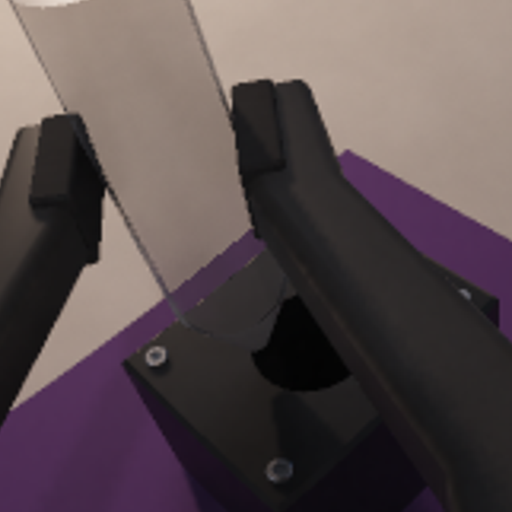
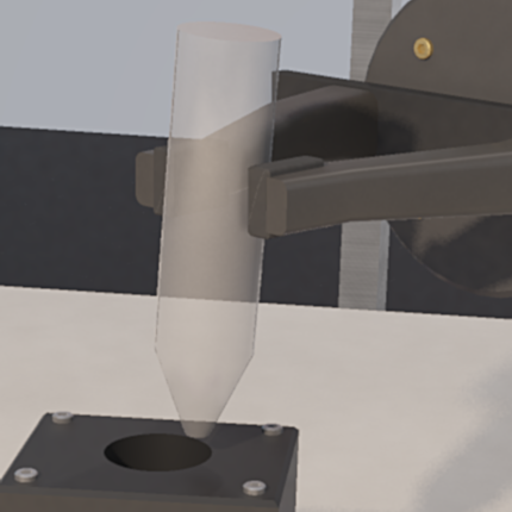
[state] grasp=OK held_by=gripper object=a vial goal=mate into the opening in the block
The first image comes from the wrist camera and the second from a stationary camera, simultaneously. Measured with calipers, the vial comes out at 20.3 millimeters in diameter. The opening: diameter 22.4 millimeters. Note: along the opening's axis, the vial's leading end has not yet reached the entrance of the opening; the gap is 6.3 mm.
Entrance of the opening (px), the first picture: (310, 340)
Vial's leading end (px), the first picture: (254, 339)
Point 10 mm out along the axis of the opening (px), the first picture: (302, 310)
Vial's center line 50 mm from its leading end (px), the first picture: (169, 154)
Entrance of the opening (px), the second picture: (158, 452)
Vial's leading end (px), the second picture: (197, 433)
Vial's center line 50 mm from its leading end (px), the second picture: (216, 200)
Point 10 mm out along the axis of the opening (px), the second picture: (159, 406)
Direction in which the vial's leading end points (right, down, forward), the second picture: [-0.12, 0.96, 0.26]
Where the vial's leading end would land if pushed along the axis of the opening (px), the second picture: (196, 461)
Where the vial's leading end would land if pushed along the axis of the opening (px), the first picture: (260, 357)
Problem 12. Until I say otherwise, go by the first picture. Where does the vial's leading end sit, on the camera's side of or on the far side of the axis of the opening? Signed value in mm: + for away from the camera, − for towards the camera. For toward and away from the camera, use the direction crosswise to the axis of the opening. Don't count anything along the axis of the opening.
0
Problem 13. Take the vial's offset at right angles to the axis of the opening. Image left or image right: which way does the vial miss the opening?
Image left
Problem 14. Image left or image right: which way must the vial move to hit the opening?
Image right
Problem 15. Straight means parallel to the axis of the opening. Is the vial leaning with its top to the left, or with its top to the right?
Top to the left
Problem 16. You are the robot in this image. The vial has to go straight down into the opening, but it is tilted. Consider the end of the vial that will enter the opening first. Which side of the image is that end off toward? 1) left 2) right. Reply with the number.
2
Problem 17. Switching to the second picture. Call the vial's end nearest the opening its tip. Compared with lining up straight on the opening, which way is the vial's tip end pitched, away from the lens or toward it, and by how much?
Away from the lens, 2°
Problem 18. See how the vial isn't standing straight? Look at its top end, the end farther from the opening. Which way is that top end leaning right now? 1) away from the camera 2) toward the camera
2
